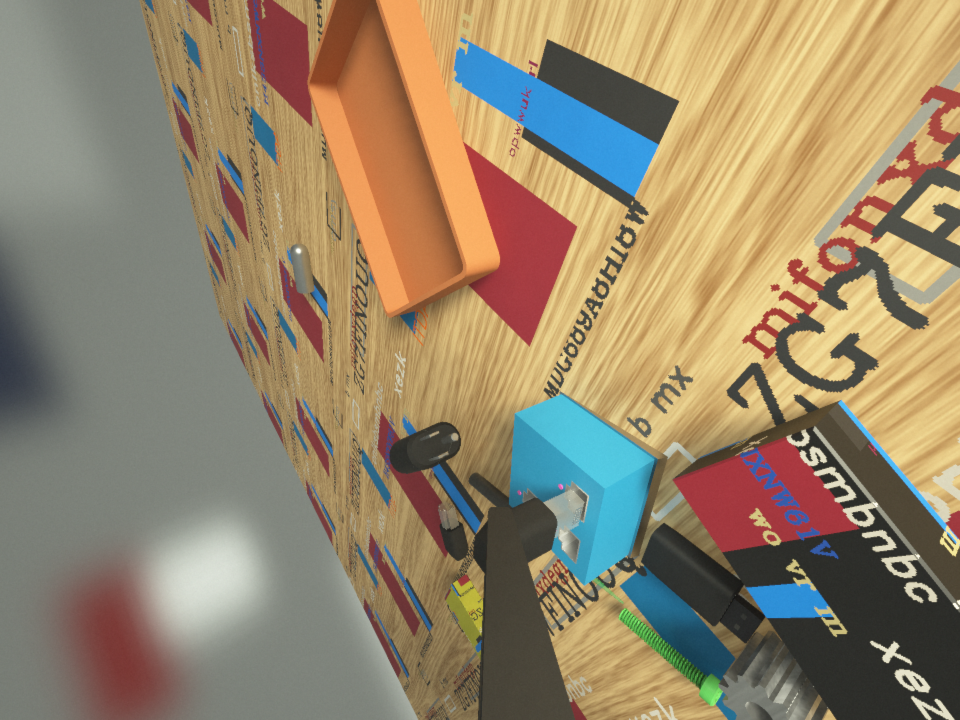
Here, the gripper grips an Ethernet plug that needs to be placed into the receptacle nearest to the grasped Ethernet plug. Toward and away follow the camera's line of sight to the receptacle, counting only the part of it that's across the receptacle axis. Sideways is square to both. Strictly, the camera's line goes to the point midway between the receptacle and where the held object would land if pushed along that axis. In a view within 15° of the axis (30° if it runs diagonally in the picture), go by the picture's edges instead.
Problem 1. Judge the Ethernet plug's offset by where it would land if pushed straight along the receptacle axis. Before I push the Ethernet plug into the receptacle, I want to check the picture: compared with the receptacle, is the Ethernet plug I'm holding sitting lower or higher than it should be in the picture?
lower
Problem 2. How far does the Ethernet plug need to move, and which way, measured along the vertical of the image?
1.1 mm toward the top
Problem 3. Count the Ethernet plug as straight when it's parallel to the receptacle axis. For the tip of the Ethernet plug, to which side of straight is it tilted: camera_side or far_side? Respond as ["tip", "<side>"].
["tip", "far_side"]
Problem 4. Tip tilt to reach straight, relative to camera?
4° toward the camera.
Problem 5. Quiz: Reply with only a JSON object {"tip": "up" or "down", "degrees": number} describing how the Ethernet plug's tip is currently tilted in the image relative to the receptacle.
{"tip": "down", "degrees": 3}
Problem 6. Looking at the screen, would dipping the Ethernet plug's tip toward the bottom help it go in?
No
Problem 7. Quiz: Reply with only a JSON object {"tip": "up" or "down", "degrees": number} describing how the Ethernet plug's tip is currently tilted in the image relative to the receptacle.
{"tip": "down", "degrees": 3}
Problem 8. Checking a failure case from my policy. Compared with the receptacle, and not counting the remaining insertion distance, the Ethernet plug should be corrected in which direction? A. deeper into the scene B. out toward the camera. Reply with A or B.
B
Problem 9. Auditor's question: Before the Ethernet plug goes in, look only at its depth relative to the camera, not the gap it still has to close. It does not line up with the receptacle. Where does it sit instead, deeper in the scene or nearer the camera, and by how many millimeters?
Deeper in the scene, 2.3 mm
